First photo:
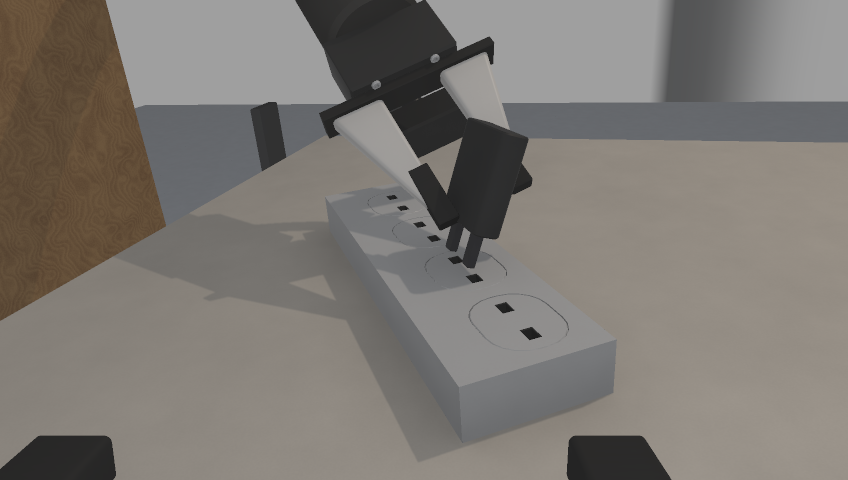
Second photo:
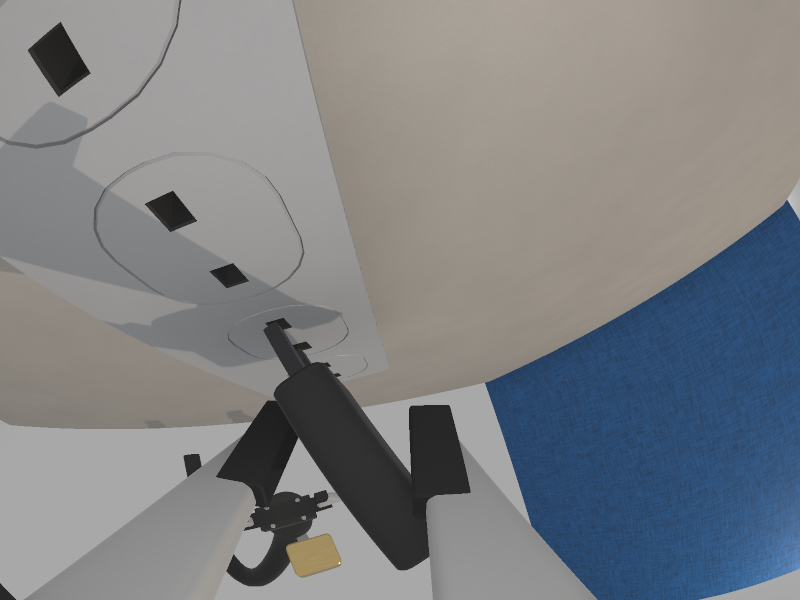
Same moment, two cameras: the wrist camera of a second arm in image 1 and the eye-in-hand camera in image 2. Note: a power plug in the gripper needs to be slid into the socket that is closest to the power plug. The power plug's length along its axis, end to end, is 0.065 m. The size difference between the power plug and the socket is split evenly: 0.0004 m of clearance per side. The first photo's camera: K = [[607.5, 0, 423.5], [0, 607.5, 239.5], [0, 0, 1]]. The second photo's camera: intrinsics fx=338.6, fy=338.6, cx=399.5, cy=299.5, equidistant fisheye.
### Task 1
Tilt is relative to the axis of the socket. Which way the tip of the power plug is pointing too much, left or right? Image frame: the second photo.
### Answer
It points too much to the left.
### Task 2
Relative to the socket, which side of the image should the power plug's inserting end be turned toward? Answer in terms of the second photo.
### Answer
Right
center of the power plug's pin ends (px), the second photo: [286, 342]
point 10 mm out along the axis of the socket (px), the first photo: [463, 250]
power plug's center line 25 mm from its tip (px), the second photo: [331, 414]
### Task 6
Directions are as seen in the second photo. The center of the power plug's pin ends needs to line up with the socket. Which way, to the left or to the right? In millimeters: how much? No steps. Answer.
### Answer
right, 2 mm
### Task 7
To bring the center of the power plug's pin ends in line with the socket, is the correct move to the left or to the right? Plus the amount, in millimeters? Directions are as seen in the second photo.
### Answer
right, 2 mm
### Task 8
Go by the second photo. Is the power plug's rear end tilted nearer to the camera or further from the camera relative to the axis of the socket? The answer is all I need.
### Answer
nearer
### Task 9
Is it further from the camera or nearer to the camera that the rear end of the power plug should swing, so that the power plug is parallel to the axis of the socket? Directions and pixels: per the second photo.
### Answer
further
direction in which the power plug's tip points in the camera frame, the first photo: [-0.25, 0.93, 0.27]
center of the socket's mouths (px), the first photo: [464, 268]
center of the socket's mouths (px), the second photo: [291, 337]
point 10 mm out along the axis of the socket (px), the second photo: [297, 367]
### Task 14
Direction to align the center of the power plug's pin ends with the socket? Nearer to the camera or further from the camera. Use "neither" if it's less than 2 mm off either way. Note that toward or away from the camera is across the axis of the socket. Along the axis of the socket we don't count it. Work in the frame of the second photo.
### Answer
further
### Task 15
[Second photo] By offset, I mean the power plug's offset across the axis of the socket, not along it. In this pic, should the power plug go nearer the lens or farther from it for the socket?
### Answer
Farther
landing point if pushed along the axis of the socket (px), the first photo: [459, 264]
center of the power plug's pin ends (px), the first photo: [459, 257]
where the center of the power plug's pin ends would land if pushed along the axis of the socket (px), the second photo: [284, 331]
